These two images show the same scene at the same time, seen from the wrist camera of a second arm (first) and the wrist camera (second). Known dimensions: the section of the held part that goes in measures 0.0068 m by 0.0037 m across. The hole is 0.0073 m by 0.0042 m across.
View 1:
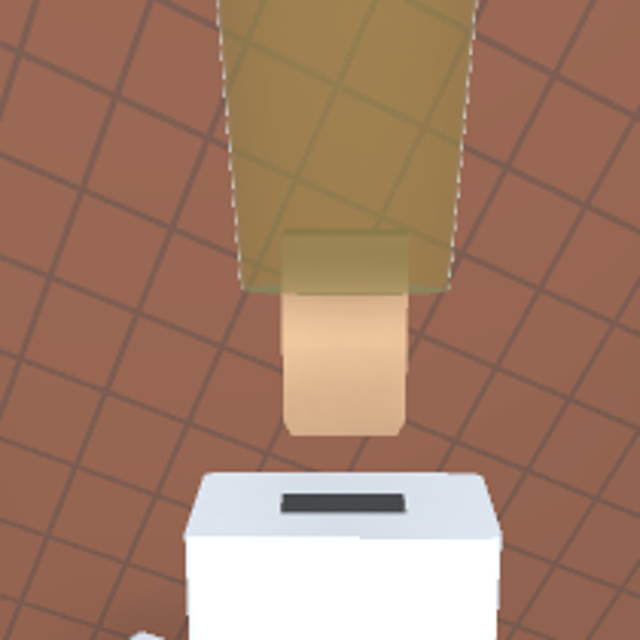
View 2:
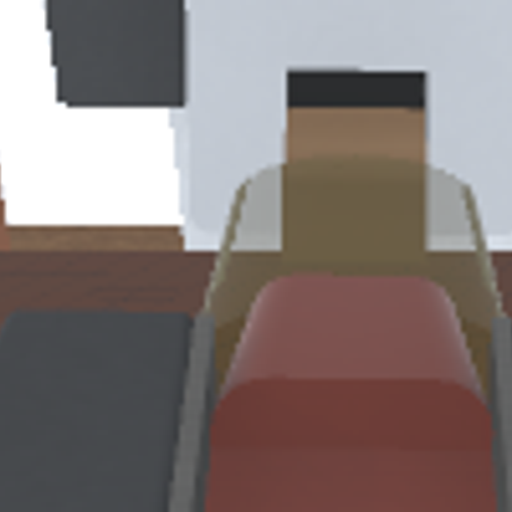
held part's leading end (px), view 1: (344, 429)
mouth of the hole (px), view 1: (343, 503)
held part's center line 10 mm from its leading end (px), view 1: (345, 246)
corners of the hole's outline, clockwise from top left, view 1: (282, 493), (404, 494), (406, 513), (279, 512)
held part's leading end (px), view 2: (355, 138)
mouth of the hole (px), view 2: (356, 108)
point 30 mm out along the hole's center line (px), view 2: (353, 383)
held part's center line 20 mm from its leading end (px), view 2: (353, 318)
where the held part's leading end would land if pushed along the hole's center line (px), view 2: (355, 105)
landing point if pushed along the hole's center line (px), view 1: (343, 504)
